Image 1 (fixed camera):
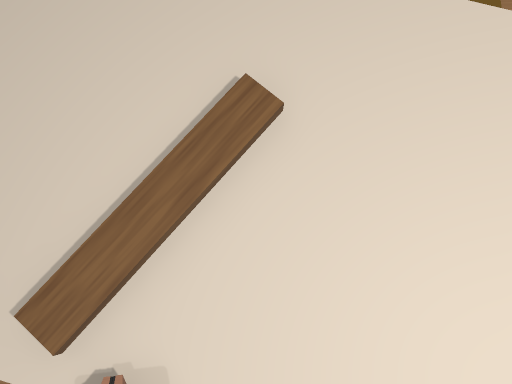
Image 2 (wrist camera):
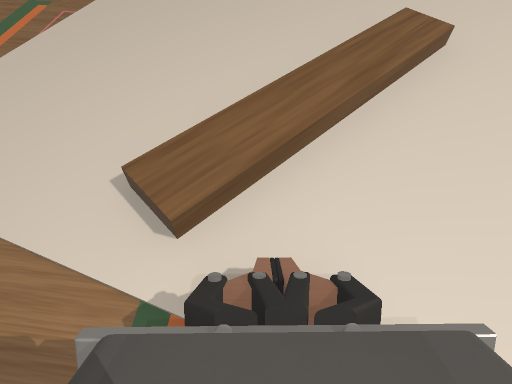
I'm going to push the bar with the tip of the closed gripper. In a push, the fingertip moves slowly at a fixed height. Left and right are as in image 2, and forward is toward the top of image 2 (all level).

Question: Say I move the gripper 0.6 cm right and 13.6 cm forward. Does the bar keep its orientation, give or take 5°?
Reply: No.
